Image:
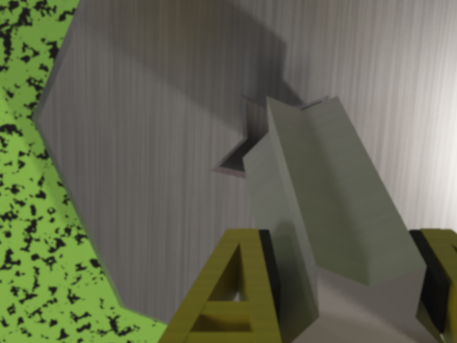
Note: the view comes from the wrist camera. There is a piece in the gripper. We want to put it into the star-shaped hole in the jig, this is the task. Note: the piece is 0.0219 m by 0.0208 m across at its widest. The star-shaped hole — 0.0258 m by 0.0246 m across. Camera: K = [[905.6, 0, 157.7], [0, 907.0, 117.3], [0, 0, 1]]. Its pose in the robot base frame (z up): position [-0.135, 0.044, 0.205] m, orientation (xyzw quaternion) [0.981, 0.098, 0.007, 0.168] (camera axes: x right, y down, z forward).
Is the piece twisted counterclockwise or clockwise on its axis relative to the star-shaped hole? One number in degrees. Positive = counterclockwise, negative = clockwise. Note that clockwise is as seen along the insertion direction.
+1
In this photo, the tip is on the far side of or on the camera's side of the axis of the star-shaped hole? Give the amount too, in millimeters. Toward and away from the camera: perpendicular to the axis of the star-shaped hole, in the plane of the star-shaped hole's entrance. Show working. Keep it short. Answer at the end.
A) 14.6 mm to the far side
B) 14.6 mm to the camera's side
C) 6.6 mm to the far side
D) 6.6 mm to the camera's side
Tip at (299, 141), star-shaped hole at (280, 151)
Gap along the axis ≈ 14.1 mm
Pushed straight in, it lands at (291, 117)
Its miss has a component of 29.3 px towards the camera
Scale that way ≈ 4.45 px/mm
Offset = 29.3 / 4.45 = 6.6 mm
So: D
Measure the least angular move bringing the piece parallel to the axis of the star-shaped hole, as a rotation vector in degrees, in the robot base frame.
[-1, 0, 0]
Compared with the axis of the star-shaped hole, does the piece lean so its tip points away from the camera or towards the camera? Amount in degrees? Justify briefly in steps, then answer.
If it were straight, the piece would be seen about 22° from end-on
It's seen about 23° from end-on
Its rear end leans 23 - 22 = 1° away from the camera, so its tip points towards the camera
So: towards, 1°
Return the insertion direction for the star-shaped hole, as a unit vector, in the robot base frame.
[0.00, 0.00, -1.00]
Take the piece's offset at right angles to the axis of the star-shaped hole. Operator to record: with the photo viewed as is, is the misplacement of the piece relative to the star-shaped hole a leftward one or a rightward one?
Rightward
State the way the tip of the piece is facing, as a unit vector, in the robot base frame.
[0.00, 0.01, -1.00]
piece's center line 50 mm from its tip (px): (345, 271)
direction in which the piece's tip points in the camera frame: [0.02, -0.34, 0.94]
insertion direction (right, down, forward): [0.02, -0.33, 0.94]
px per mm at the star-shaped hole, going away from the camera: 4.4
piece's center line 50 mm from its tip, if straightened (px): (345, 267)
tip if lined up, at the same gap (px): (288, 177)
